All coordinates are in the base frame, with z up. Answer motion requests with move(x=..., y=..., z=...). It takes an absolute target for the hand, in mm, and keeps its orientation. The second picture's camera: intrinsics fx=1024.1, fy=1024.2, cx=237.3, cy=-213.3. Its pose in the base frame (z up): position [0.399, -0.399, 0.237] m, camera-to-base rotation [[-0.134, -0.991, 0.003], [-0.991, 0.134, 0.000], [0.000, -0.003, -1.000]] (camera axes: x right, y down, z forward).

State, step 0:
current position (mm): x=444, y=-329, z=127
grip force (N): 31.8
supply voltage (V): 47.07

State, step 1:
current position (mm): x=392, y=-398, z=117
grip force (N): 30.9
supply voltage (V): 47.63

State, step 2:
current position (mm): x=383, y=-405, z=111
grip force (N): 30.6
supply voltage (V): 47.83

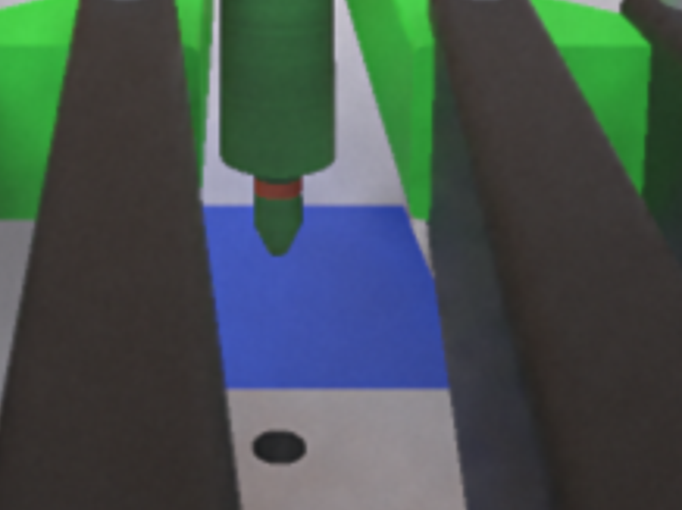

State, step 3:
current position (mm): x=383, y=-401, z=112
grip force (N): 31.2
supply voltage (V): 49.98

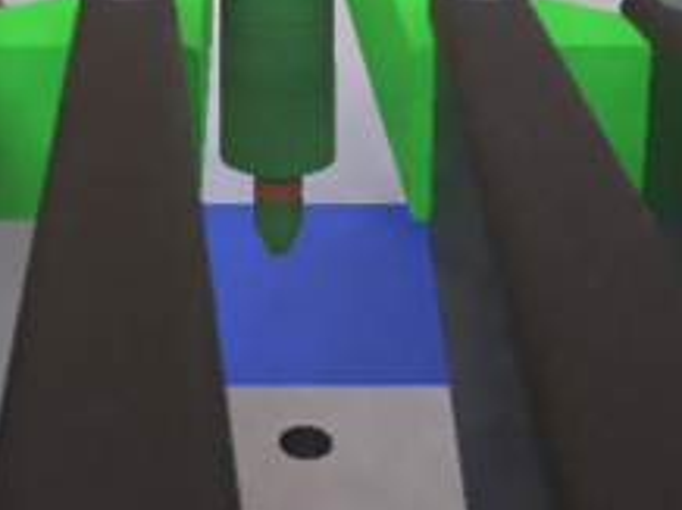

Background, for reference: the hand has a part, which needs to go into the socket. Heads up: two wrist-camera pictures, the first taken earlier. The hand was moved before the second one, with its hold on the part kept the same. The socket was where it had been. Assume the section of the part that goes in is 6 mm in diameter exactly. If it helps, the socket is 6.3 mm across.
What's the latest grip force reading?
31.2 N
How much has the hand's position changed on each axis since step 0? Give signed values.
x=-61, y=-72, z=-15
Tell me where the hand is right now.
x=383, y=-401, z=112
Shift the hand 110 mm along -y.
move(x=383, y=-511, z=112)
